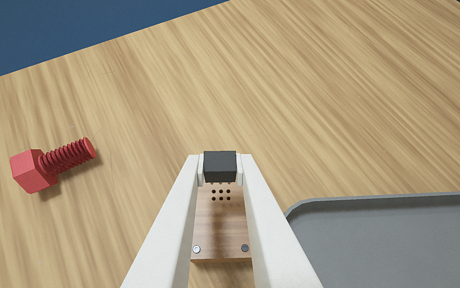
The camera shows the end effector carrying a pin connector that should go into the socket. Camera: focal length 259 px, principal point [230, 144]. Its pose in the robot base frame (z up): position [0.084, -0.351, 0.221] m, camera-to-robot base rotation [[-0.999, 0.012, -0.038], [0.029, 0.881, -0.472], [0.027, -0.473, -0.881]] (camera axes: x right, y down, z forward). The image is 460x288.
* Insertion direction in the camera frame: [-0.03, 0.47, 0.88]
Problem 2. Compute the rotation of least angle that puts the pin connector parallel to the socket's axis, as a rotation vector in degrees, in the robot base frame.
[2, 0, 0]
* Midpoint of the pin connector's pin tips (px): [220, 178]
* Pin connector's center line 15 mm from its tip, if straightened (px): [220, 168]
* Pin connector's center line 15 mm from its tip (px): [220, 169]
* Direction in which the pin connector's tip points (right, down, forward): [-0.02, 0.44, 0.90]
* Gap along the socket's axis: 29.8 mm
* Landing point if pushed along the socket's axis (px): [220, 194]
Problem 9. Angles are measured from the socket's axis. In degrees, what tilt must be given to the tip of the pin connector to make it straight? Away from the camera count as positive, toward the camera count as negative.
-2°
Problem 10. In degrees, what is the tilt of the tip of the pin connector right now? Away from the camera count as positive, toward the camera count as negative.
+2°
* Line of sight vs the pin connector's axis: 18 deg
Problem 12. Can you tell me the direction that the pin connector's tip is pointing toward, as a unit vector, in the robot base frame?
[0.00, -0.04, -1.00]
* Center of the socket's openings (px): [221, 194]
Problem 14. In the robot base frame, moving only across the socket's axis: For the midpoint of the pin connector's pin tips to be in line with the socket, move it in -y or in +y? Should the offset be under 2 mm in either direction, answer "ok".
ok
